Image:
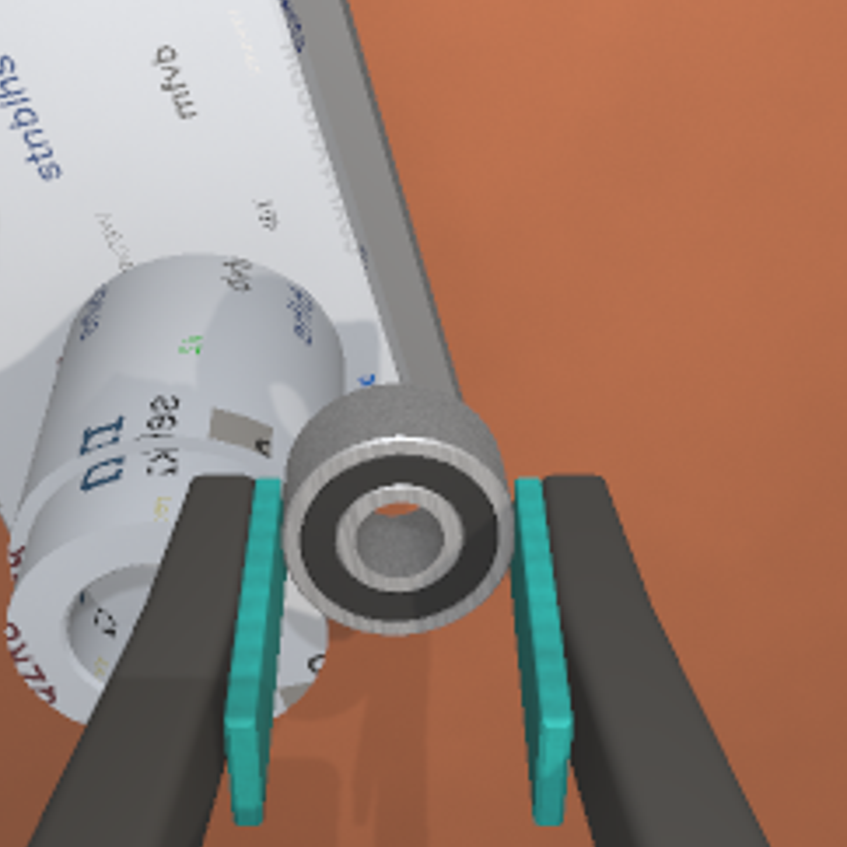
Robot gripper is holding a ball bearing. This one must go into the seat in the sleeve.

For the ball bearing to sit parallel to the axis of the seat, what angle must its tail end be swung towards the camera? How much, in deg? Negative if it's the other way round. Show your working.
Leading end at (394, 480)
10 mm back along its center line: (399, 540)
If it were straight, that would be at (397, 555)
The difference has a component of 13.5 px towards the camera
At about 7.87 px/mm, that's 13.5 / 7.87 = 1.7 mm
Its tail end leans asin(1.7 / 10) = 10° that way, so its leading end points away from the camera
Final answer: -10
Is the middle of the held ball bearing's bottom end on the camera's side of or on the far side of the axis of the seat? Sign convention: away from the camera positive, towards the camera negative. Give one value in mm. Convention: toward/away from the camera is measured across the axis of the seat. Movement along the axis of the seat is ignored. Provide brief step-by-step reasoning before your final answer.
Leading end at (394, 480), seat at (168, 639)
Gap along the axis ≈ 3.5 mm
Pushed straight in, it lands at (393, 456)
Its miss has a component of 190.7 px towards the camera
Scale that way ≈ 6.83 px/mm
Offset = 190.7 / 6.83 = 27.9 mm
Final answer: -27.9
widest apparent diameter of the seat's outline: 202 px
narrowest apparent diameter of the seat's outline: 138 px
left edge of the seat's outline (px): (66, 635)
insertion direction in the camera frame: [-0.04, -0.50, 0.87]
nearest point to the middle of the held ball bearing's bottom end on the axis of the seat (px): (164, 665)
